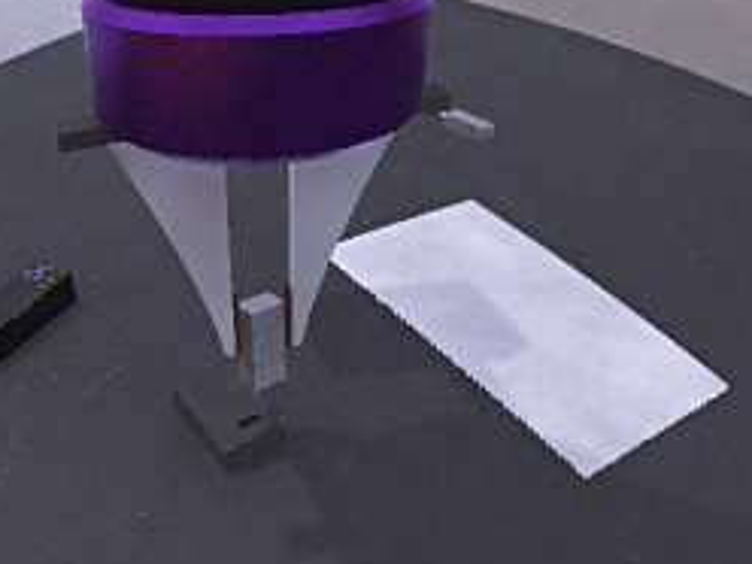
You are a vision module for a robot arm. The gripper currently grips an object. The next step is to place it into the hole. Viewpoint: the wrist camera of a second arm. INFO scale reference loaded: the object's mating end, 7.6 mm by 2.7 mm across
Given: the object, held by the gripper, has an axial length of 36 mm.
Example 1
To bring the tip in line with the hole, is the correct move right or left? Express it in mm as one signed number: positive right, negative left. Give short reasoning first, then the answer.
Tip at (263, 394), hole at (248, 421)
Gap along the axis ≈ 6.8 mm
Pushed straight in, it lands at (264, 408)
Its miss has a component of 16.8 px right
Scale that way ≈ 2.87 px/mm
Offset = 16.8 / 2.87 = 5.9 mm
Answer: -5.9

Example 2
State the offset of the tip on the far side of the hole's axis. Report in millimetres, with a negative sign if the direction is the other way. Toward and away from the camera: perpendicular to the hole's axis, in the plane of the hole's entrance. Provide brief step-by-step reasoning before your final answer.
Tip at (263, 394), hole at (248, 421)
Gap along the axis ≈ 6.8 mm
Pushed straight in, it lands at (264, 408)
Its miss has a component of 11.3 px away from the camera
Scale that way ≈ 2.01 px/mm
Offset = 11.3 / 2.01 = 5.6 mm
Answer: 5.6

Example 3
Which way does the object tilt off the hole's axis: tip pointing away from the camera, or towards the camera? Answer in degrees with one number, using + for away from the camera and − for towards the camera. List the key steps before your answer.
Tip at (263, 394)
30 mm back along its center line: (260, 319)
If it were straight, that would be at (259, 326)
The difference has a component of 7.2 px away from the camera
At about 1.9 px/mm, that's 7.2 / 1.9 = 3.8 mm
Its tail end leans asin(3.8 / 30) = 7° that way, so its tip points towards the camera
Answer: -7

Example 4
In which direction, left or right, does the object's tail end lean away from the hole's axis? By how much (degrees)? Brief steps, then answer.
Tip at (263, 394)
30 mm back along its center line: (260, 319)
If it were straight, that would be at (259, 326)
The difference has a component of 1.7 px right
At about 3.13 px/mm, that's 1.7 / 3.13 = 0.5 mm
Its tail end leans asin(0.5 / 30) = 1° that way, so its tip points left
Answer: Right, 1°
